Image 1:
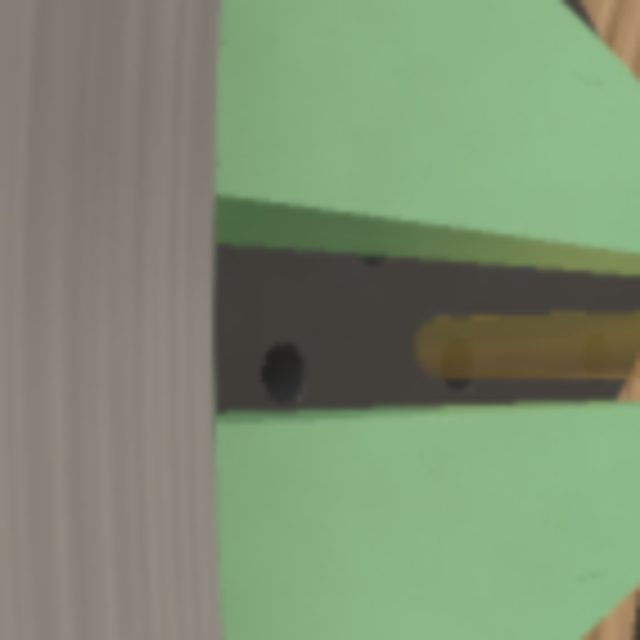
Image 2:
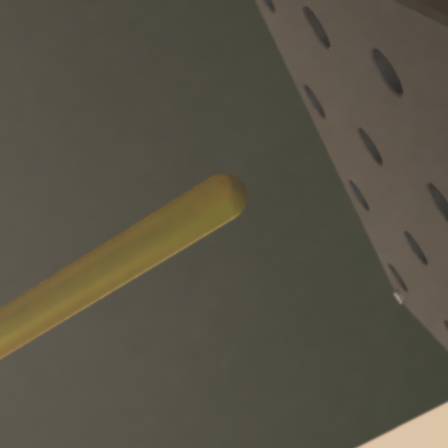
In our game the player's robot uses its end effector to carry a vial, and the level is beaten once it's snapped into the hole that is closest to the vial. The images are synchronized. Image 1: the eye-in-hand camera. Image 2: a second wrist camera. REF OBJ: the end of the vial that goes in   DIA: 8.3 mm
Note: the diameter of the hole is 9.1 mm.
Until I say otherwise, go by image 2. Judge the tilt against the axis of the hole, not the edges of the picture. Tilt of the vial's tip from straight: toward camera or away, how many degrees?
Away, 2°
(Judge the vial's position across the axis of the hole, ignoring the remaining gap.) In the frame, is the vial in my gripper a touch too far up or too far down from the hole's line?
down
